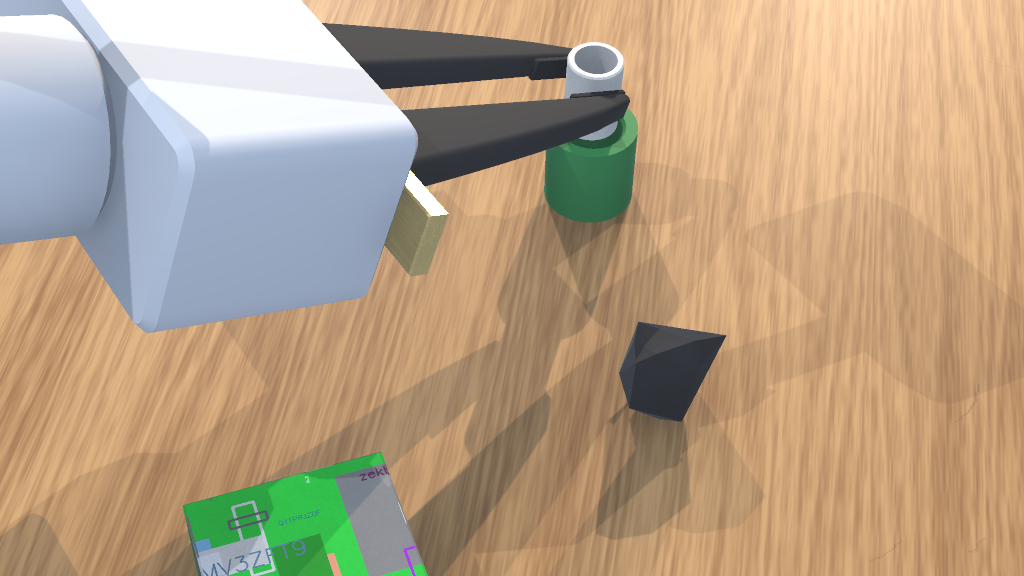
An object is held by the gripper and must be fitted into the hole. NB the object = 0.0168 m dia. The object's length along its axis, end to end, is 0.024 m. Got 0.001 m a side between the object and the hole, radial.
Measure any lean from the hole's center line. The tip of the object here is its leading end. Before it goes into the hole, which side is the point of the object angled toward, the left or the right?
It's angled toward the left.
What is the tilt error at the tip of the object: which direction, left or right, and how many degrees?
Left, 1.6°
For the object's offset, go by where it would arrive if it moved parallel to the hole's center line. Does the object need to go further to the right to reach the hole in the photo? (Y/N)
Y
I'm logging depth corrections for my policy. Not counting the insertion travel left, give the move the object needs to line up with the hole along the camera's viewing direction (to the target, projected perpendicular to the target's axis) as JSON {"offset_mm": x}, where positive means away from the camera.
{"offset_mm": 1.1}
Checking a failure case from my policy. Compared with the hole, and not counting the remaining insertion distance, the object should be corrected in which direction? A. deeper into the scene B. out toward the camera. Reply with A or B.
A
